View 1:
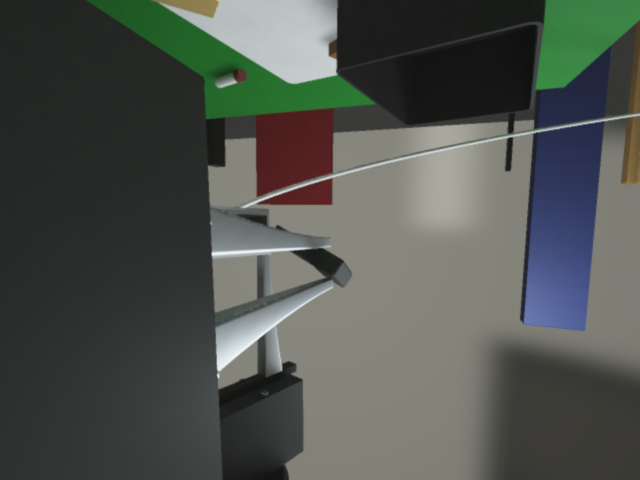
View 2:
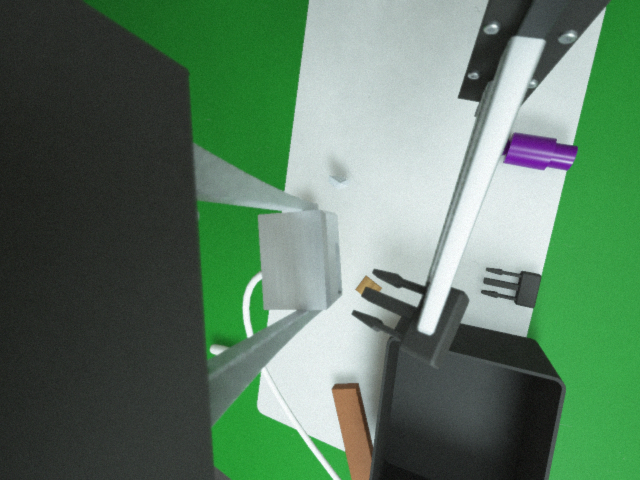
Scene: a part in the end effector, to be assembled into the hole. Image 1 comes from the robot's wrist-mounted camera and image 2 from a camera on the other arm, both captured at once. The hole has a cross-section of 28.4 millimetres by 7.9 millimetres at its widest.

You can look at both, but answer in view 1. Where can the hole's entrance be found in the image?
(247,220)
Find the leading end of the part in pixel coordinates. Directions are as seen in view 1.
(281,237)
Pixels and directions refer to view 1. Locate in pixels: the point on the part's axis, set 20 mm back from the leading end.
(308,253)
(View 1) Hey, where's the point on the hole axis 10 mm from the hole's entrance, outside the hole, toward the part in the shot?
(258,219)
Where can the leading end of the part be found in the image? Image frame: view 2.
(366,293)
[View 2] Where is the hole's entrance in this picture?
(338,267)
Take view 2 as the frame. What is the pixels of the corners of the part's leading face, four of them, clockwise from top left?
(374,268), (380,273), (358,318), (350,314)
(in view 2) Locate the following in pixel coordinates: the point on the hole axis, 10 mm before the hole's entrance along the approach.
(357,266)
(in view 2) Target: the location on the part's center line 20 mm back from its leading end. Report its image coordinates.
(400,308)
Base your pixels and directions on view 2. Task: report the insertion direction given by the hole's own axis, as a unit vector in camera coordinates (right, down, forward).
[-0.96, 0.06, 0.28]
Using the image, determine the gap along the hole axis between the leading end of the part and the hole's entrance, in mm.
15.6
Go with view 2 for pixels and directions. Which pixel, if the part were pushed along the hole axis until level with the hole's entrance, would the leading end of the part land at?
(335,293)
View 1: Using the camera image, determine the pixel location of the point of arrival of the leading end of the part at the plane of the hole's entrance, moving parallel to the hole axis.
(265,238)
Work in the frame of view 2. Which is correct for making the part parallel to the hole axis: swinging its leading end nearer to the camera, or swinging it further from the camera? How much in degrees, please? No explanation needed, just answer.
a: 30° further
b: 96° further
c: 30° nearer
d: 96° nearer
c
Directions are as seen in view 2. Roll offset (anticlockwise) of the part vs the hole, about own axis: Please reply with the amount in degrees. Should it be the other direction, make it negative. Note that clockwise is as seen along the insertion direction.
-27
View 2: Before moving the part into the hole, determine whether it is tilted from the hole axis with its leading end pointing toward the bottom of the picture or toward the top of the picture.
up
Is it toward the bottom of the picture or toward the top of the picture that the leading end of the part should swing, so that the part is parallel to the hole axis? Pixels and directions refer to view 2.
down
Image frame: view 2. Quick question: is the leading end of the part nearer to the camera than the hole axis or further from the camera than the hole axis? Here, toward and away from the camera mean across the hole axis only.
nearer
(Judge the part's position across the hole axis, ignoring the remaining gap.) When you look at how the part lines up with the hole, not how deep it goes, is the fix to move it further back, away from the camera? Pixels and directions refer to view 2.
Yes
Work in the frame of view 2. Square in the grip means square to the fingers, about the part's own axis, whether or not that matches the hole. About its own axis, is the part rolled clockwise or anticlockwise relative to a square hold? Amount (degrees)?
22° clockwise
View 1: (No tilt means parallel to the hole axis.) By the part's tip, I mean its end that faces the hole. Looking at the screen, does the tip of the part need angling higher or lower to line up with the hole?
Lower
